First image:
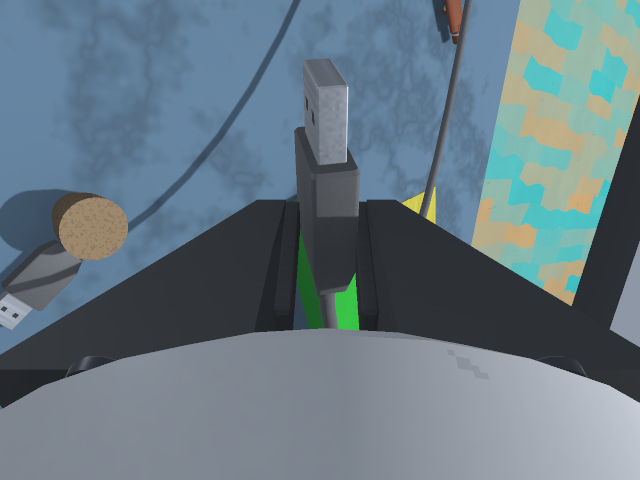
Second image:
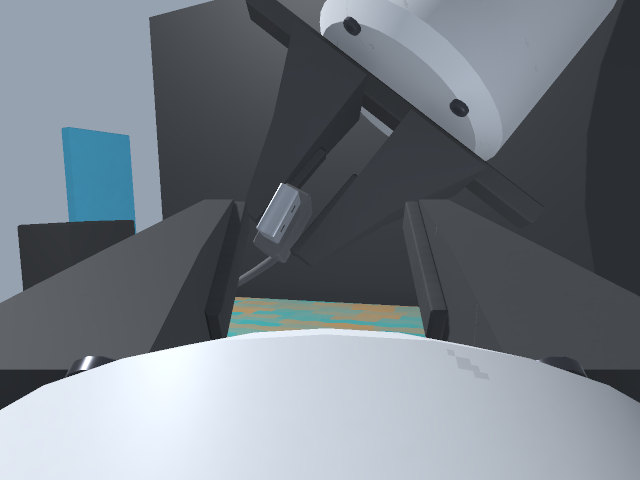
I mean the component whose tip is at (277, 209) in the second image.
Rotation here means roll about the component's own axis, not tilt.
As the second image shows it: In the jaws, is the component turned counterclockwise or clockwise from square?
Counterclockwise
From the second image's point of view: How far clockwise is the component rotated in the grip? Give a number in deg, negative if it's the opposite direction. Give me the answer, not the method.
-12
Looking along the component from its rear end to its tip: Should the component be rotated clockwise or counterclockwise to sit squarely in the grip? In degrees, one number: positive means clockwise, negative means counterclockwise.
-12
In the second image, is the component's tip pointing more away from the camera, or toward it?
Toward
